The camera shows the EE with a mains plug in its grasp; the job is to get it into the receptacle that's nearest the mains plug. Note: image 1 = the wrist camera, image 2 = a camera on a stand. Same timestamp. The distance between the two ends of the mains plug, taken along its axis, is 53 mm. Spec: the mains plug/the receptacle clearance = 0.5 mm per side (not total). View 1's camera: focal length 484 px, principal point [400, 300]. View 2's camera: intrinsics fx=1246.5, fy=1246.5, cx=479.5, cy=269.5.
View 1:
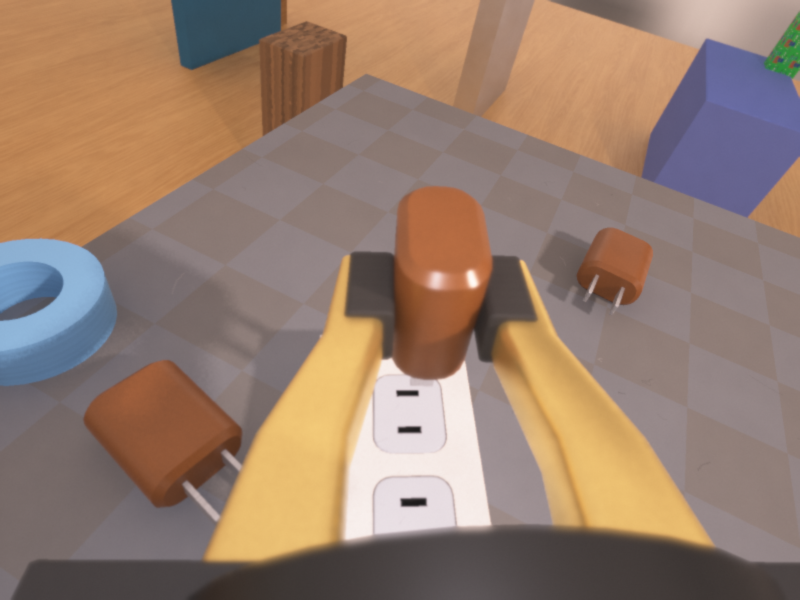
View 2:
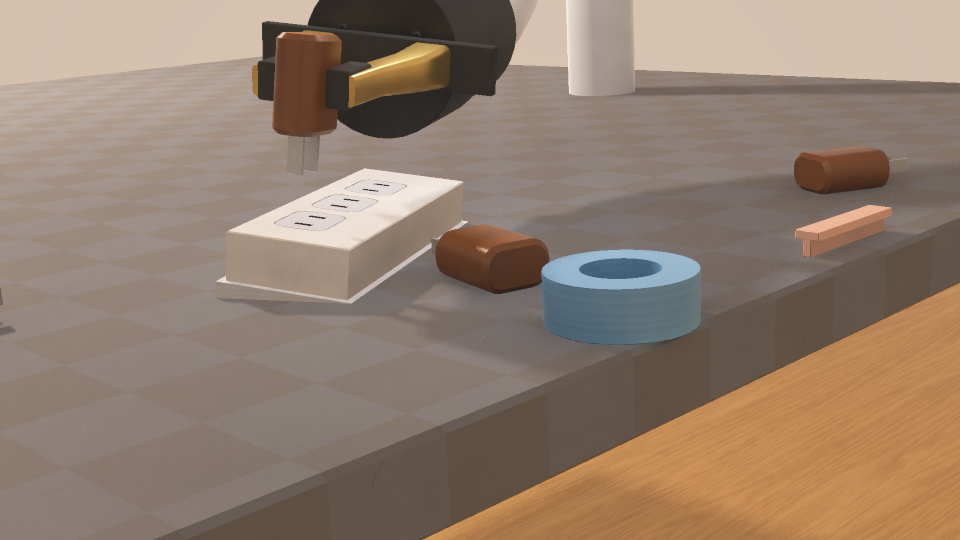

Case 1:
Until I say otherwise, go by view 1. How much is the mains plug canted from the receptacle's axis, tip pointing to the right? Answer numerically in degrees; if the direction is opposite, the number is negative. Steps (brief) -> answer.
Tip at [420, 364]
50 mm back along its center line: [442, 236]
If it were straight, that would be at [440, 224]
The difference has a component of 3.7 px to the right
At about 4.83 px/mm, that's 3.7 / 4.83 = 0.8 mm
Its back end leans asin(0.8 / 50) = 1° that way, so its tip points to the left
So: -1
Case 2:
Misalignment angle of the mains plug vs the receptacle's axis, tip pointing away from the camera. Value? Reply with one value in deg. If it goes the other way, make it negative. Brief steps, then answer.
Tip at [420, 364]
50 mm back along its center line: [442, 236]
If it were straight, that would be at [440, 224]
The difference has a component of 10.7 px nearer to the camera
At about 3.0 px/mm, that's 10.7 / 3.0 = 3.6 mm
Its back end leans asin(3.6 / 50) = 4° that way, so its tip points further from the camera
So: +4
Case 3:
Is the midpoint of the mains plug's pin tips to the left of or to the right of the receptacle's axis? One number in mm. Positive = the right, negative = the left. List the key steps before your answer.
Tip at [420, 364], receptacle at [408, 411]
Gap along the axis ≈ 19.3 mm
Pushed straight in, it lands at [415, 400]
Its miss has a component of 5.4 px to the right
Scale that way ≈ 3.22 px/mm
Offset = 5.4 / 3.22 = 1.7 mm
So: +1.7
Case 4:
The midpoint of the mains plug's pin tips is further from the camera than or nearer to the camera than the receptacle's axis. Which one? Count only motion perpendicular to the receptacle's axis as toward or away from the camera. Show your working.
View 1: tip at [420, 364], receptacle at [408, 411]
View 2: tip at [302, 173], receptacle at [310, 220]
Let g be the gap along the axis, d the offset away from view 1's camera, and s the offset to the right in view 1
s ≈ 1.7 mm
In view 1 it looks 13.2 mm out along the axis: 0.51 g + 0.86 d - 0.01 s = 13.2
In view 2 it looks 18.1 mm out along the axis: 0.97 g - 0.21 d + 0.14 s = 18.1
Solving: g = 19.3 mm, d = 3.9 mm
So: Further
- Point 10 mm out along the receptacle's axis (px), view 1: [410, 393]
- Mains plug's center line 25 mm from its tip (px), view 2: [305, 107]
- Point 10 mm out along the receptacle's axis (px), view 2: [311, 195]
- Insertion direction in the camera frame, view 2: [-0.07, 0.96, 0.28]
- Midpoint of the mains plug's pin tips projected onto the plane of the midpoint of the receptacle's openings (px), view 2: [301, 221]
